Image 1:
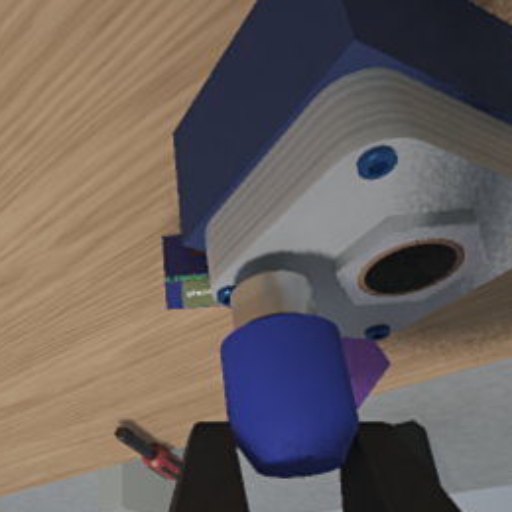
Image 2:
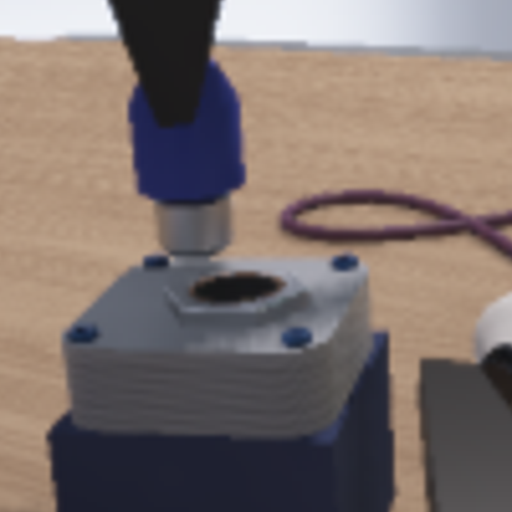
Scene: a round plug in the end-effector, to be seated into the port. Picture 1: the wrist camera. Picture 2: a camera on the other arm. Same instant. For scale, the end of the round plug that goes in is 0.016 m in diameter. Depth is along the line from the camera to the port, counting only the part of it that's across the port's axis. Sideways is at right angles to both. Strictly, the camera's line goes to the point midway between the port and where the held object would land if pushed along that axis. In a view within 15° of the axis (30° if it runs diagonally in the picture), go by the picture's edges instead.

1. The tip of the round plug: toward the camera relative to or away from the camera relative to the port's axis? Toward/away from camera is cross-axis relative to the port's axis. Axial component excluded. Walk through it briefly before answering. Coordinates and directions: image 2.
Image 2: tip at (197, 251), port at (236, 287)
Image 1: tip at (268, 284), port at (409, 269)
Let g be the gap along the axis, d the offset away from image 2's camera, and s the offset to the right in image 2
s ≈ -7.1 mm
In image 2 it looks 8.2 mm out along the axis: 0.95 g + 0.31 d = 8.2
In image 1 it looks -24.6 mm across the axis (right is positive): -0.77 d + 0.64 s = -24.6
Solving: g = 0.1 mm, d = 26.0 mm
Answer: away
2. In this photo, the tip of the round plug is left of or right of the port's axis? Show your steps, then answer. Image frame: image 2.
Tip at (197, 251), port at (236, 287)
Gap along the axis ≈ 0.2 mm
Pushed straight in, it lands at (197, 252)
Its miss has a component of 35.8 px left
Scale that way ≈ 5.02 px/mm
Offset = 35.8 / 5.02 = 7.1 mm
Answer: left
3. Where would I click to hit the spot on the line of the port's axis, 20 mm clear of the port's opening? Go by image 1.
(436, 359)
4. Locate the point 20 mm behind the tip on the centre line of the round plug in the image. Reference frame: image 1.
(282, 371)
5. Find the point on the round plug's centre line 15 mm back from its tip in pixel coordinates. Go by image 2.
(190, 180)
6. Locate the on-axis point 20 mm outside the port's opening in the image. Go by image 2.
(227, 186)
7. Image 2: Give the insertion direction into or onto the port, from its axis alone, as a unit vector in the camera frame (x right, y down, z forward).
[0.08, 0.93, 0.35]
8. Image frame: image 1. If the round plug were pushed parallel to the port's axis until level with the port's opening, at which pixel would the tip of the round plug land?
(268, 284)
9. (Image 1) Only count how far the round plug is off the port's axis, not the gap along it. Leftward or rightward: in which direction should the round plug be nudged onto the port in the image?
Rightward
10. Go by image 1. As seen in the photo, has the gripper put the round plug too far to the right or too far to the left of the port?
It has put it too far to the left.
